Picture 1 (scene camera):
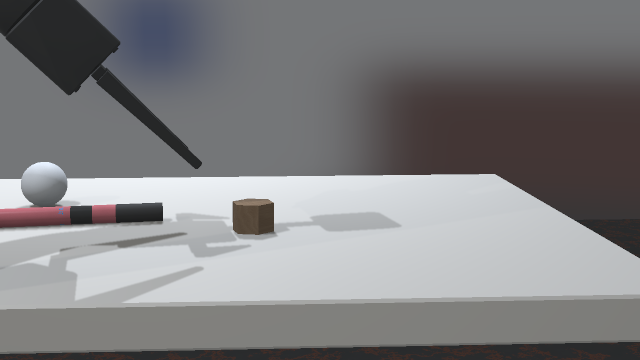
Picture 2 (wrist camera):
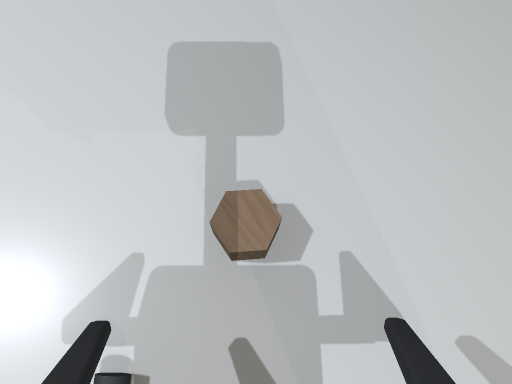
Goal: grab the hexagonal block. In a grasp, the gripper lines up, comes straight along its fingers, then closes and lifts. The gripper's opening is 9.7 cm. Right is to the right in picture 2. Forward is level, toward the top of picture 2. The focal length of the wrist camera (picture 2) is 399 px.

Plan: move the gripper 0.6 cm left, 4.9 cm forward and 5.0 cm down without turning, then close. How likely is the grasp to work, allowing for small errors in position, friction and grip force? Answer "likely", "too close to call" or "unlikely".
likely

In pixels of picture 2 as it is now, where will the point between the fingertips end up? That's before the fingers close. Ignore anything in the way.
[237, 225]

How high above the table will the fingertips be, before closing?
1.3 cm
